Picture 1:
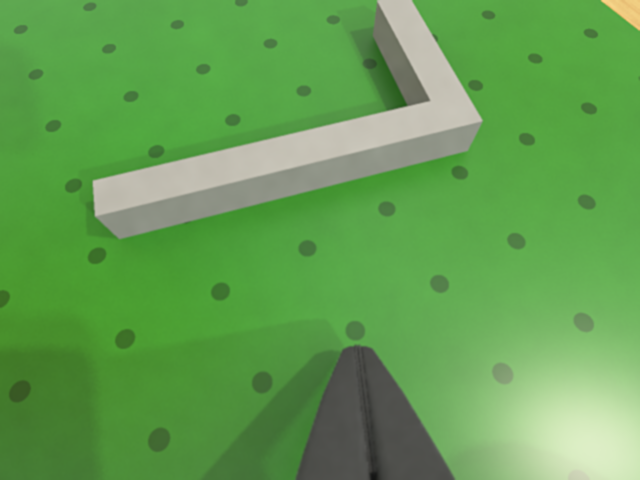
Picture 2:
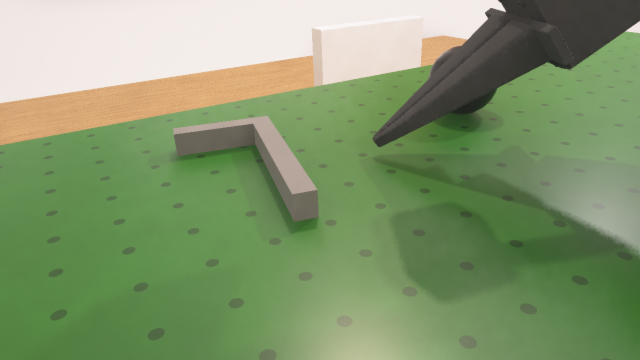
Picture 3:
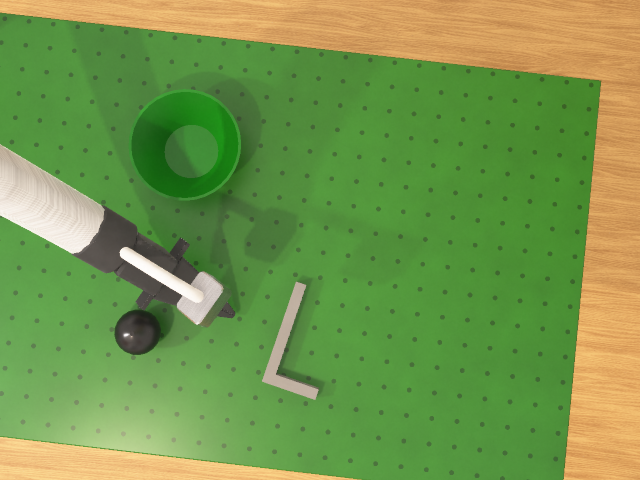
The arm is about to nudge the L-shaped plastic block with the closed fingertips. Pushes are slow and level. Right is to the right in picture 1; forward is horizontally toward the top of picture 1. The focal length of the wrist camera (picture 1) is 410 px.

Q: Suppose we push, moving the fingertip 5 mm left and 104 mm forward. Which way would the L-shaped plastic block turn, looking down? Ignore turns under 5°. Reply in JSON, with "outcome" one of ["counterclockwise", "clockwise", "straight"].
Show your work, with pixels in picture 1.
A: The push goes from (357, 353) to (334, 86).
In picture 1, it goes mostly up.
The center of mass is at (334, 130).
The push's line passes through the center of mass.
Pushing up, through the center of mass, slides it with almost no turn.
Answer: {"outcome": "straight"}

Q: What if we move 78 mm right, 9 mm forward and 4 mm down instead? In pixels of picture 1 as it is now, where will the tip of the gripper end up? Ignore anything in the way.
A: (607, 327)
